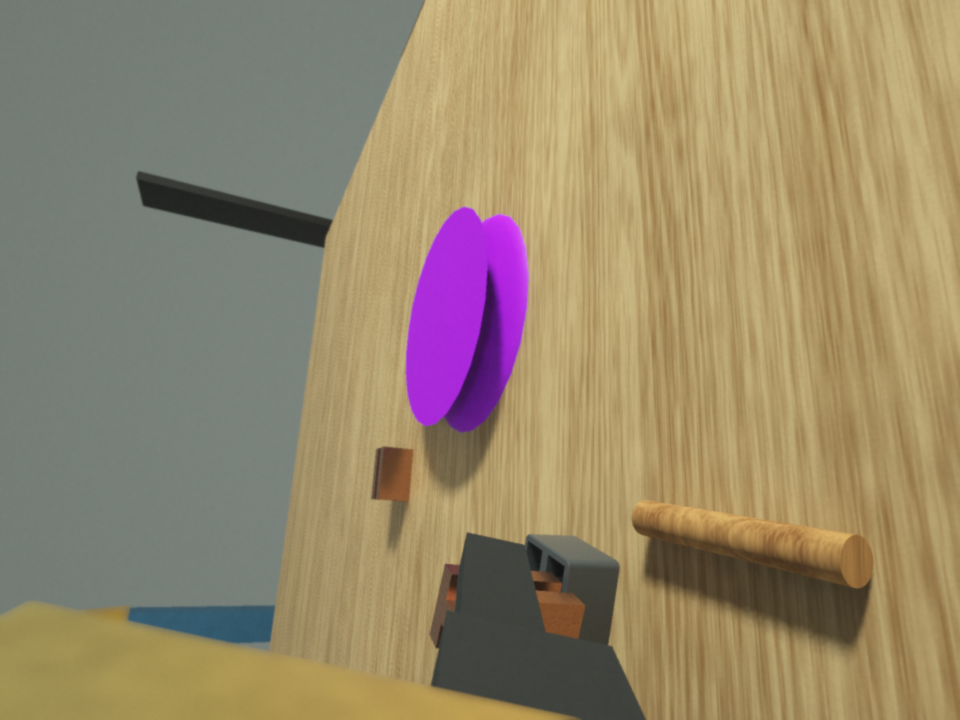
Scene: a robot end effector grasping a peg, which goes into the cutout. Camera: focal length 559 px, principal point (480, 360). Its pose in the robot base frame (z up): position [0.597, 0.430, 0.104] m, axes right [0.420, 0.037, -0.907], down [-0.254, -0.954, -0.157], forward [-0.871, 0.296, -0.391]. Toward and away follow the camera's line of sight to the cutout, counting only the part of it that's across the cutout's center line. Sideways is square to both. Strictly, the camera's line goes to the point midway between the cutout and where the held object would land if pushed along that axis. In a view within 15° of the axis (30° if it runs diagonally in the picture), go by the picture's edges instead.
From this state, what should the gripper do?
Tilt the peg's tail end 3.7° toward the bottom of the picture and 2.4° nearer to the camera, pivoting on its tip. Turn it 2.9° anticlockwise, as seen from its tail end. Shift the peg 8 mm toward the top of the picture and 14 mm further from the camera. Then slide it straight in.
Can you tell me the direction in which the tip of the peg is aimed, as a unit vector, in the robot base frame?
[0.05, -0.06, -1.00]
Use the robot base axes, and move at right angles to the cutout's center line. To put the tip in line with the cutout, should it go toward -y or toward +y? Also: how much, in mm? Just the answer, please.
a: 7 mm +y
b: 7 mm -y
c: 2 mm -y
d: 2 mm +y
a
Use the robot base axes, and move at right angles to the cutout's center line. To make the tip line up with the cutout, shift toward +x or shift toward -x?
-x
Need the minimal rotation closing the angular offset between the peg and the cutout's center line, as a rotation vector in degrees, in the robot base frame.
[3, 3, 0]
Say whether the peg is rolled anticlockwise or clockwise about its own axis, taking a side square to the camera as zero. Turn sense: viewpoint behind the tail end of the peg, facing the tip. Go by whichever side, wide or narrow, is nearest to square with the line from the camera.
clockwise
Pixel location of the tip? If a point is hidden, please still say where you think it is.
(559, 623)
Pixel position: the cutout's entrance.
(539, 589)
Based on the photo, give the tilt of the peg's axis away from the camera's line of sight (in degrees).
60.1°
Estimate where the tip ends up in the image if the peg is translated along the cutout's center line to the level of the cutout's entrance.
(569, 622)
